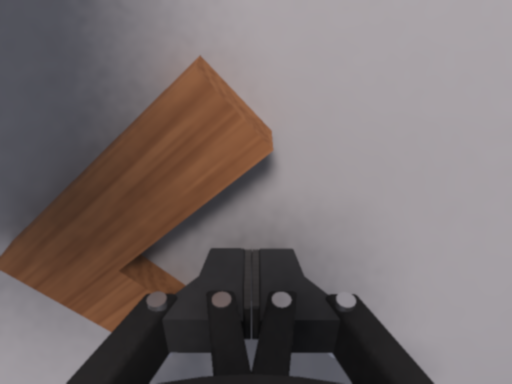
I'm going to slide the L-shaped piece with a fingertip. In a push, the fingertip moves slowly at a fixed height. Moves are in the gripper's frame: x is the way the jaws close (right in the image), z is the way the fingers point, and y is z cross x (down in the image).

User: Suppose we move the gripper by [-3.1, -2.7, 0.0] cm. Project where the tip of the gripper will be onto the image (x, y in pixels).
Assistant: [130, 186]

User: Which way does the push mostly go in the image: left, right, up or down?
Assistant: left

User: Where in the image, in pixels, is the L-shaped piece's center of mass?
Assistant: [130, 236]

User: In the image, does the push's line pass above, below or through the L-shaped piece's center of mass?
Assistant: Above it

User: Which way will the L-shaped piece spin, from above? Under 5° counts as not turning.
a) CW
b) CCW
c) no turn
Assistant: b
